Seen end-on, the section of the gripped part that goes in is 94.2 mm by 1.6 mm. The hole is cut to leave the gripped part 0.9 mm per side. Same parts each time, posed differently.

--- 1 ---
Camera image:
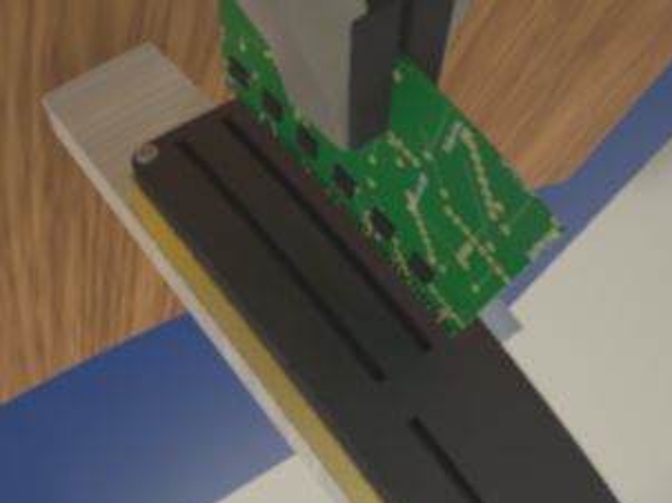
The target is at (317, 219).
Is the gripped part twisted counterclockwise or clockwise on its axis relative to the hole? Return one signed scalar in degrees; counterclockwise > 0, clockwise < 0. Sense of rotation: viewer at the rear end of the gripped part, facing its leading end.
3
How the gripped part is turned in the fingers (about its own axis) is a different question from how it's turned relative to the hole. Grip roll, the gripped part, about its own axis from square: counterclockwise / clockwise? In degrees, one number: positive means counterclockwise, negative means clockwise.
-1
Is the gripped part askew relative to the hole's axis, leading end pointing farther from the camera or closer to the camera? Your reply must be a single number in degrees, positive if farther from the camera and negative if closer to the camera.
10
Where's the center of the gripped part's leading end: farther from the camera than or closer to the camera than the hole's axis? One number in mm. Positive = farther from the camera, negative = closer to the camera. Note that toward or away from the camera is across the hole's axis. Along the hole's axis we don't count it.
-0.6
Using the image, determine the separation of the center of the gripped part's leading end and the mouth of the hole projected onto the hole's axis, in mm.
12.0 mm

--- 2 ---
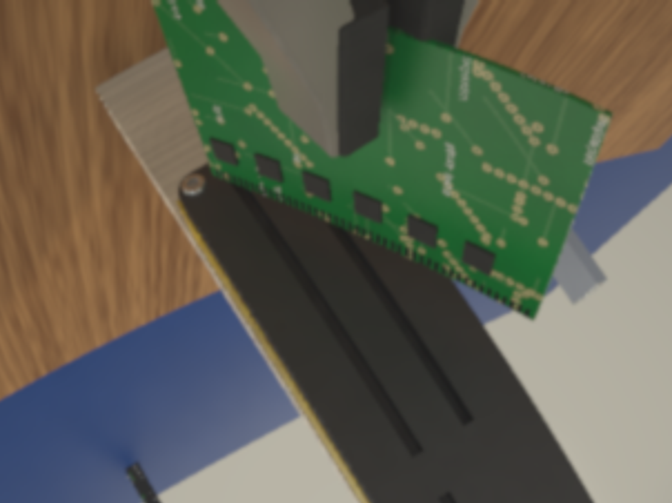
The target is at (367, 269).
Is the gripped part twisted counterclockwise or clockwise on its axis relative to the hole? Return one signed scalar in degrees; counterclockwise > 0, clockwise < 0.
26
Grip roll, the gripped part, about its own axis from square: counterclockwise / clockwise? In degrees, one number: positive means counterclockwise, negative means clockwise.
19
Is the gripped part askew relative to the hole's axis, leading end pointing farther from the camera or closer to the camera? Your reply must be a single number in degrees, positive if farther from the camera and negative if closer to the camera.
-11
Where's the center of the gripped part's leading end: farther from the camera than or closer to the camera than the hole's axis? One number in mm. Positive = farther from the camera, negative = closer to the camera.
5.3
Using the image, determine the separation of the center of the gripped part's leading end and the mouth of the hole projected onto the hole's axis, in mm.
10.5 mm

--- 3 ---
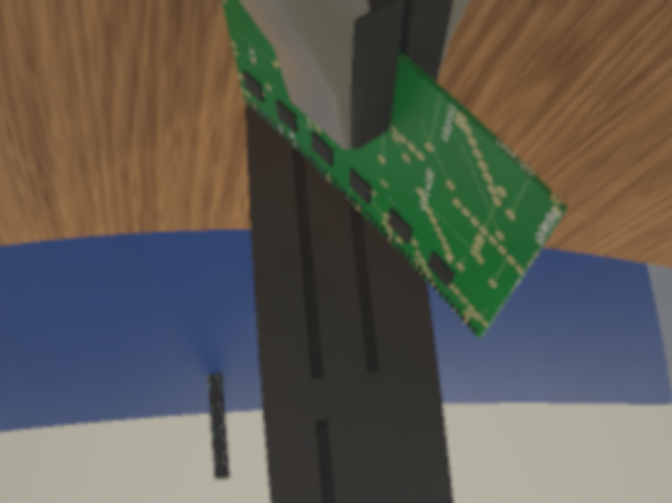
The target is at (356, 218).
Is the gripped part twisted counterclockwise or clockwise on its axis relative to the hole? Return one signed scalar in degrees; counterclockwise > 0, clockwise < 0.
34
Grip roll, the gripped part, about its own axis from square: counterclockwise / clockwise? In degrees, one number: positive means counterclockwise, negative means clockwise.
0
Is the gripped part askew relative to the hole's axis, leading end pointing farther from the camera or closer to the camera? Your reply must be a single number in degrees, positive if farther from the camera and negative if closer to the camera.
0
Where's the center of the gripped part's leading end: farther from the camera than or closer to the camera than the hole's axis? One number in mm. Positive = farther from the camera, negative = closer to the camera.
-8.5
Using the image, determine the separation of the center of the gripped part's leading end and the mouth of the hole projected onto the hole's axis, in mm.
23.8 mm

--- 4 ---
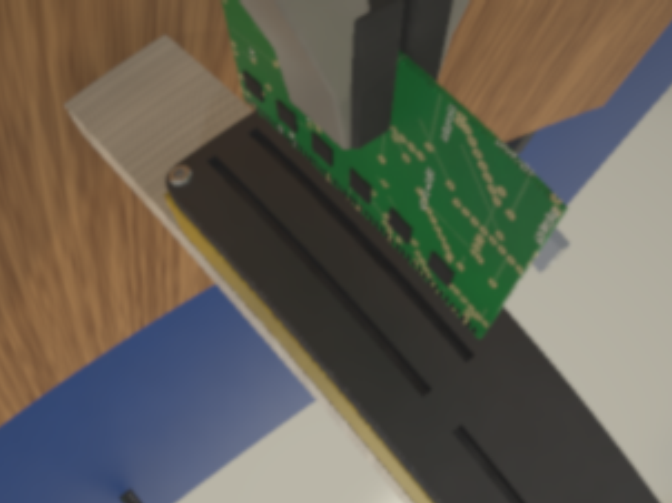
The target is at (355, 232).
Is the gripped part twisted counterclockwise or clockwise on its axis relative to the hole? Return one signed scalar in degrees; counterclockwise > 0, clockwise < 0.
0
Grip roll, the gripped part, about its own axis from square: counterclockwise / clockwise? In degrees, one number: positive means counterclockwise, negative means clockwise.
0
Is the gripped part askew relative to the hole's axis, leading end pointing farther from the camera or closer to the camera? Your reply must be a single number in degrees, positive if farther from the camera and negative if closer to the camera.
0
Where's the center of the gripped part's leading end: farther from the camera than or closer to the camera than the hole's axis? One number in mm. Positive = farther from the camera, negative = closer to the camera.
0.0
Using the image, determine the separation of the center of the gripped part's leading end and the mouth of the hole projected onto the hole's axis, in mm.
16.8 mm

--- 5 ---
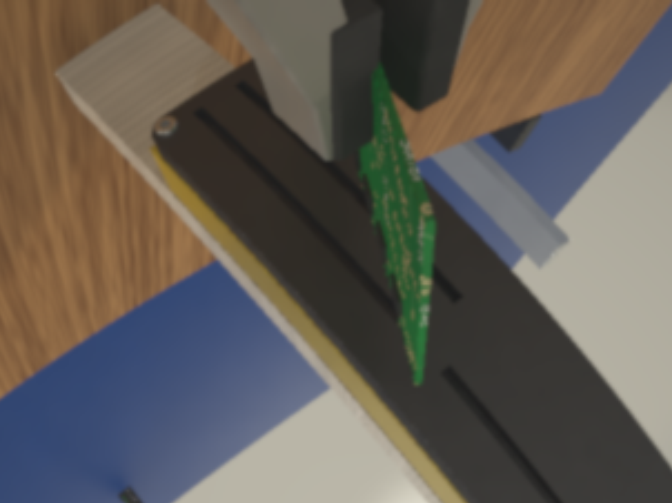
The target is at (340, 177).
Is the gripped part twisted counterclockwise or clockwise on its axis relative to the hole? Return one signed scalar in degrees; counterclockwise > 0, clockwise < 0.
-28
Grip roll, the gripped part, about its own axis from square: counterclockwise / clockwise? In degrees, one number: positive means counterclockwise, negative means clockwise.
-28
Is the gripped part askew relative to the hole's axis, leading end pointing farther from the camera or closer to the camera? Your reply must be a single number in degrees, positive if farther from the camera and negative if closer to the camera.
-6
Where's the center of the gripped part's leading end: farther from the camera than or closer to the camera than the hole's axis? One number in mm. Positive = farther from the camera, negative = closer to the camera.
-17.8
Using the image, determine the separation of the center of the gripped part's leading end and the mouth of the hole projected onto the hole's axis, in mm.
9.7 mm

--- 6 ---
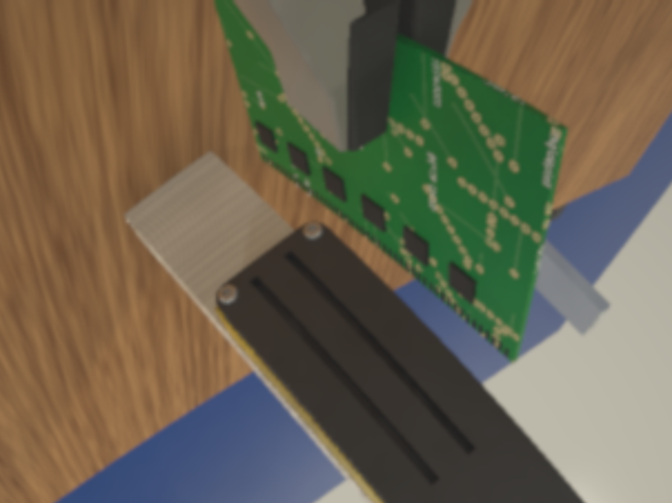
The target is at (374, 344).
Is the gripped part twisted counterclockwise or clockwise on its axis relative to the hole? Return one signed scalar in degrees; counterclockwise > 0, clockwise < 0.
1
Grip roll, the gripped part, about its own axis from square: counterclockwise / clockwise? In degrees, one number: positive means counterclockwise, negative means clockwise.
2
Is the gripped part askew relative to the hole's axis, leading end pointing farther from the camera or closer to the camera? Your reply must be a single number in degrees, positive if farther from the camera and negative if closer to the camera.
-9
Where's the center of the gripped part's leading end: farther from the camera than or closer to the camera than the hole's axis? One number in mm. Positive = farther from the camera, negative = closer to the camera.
2.2
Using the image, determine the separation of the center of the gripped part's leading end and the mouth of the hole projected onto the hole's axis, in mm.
60.8 mm

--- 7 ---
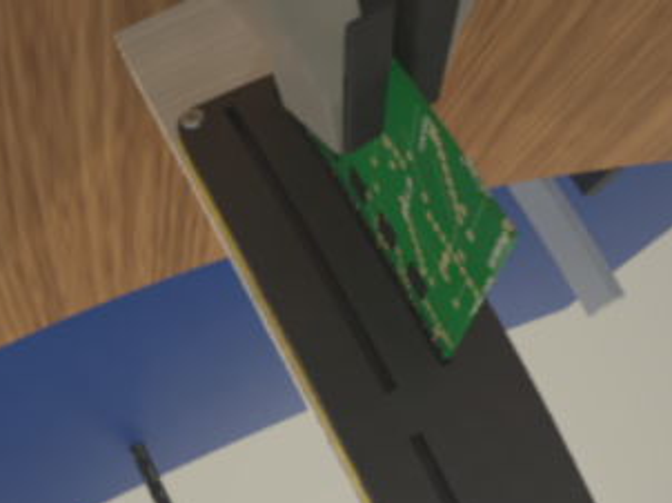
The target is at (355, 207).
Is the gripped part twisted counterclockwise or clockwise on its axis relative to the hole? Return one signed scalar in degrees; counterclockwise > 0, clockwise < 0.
0
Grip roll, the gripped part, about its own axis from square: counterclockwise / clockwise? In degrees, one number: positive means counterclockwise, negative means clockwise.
-12
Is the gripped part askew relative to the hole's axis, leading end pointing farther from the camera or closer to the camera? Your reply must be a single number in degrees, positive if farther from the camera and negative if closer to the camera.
0
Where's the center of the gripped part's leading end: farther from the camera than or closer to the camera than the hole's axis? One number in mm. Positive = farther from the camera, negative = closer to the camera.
-0.1
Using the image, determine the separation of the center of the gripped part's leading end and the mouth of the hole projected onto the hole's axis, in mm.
3.0 mm

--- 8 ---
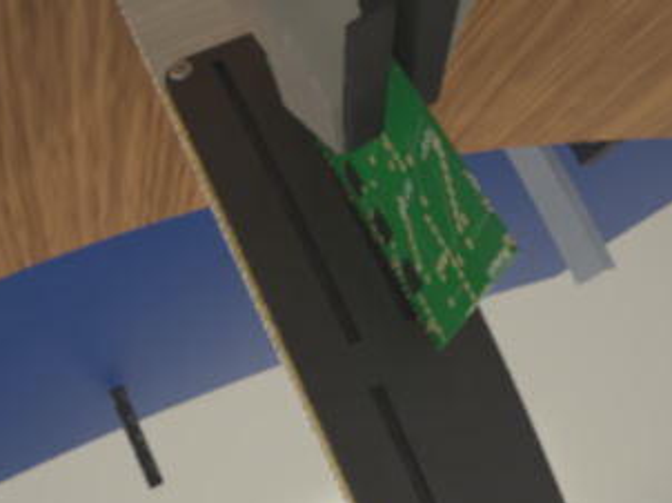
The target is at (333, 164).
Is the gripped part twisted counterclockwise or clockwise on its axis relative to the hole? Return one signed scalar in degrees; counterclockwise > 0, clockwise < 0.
3
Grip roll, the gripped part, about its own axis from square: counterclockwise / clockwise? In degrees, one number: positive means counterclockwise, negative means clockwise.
-12
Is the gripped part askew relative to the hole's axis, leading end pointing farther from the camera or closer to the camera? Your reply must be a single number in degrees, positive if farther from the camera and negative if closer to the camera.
-1
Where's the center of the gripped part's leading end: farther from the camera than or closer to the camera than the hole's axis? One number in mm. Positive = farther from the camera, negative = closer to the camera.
-9.9
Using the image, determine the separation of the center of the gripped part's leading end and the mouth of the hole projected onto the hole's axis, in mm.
2.6 mm
